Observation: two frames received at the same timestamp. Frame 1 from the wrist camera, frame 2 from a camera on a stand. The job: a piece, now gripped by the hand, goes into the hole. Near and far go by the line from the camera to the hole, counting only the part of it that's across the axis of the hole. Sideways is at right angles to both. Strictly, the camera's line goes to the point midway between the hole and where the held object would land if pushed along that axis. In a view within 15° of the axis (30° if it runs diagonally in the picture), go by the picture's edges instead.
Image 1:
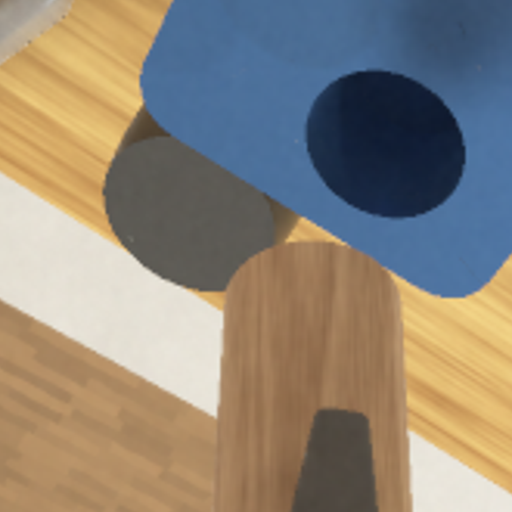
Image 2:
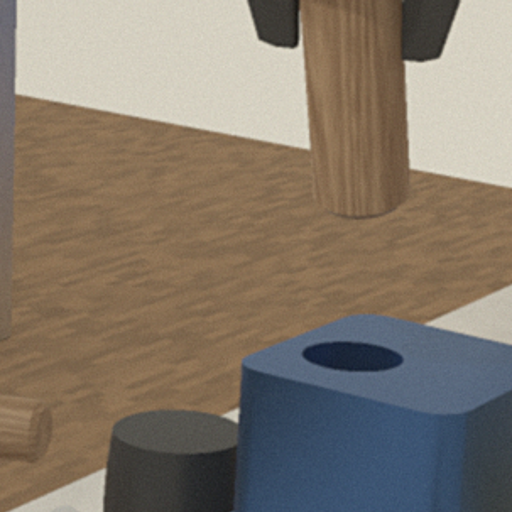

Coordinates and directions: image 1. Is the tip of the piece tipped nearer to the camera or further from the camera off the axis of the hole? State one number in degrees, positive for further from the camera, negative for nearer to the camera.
0

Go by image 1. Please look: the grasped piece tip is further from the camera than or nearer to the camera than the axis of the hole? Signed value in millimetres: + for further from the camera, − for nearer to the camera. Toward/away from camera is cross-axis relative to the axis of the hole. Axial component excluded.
0.3

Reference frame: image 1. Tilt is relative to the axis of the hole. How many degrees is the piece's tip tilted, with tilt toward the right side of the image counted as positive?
-16°
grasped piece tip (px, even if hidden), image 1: (313, 296)
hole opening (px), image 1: (384, 147)
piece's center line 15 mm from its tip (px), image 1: (313, 390)
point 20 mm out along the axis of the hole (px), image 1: (347, 229)
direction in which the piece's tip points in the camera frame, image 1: [-0.06, -0.79, 0.61]
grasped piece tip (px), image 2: (362, 200)
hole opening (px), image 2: (352, 356)
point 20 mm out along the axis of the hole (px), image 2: (358, 266)
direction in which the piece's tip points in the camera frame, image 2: [0.02, 0.84, 0.55]
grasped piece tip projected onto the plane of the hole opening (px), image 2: (352, 355)
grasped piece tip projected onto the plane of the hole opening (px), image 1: (382, 147)
